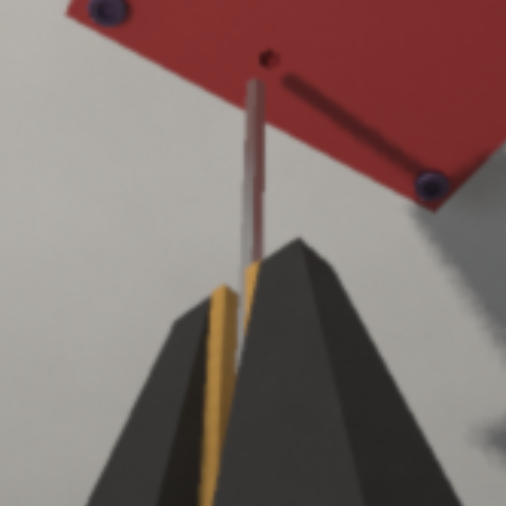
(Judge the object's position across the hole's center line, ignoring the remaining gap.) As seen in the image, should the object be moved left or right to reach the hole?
Right
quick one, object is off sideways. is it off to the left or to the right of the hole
to the left
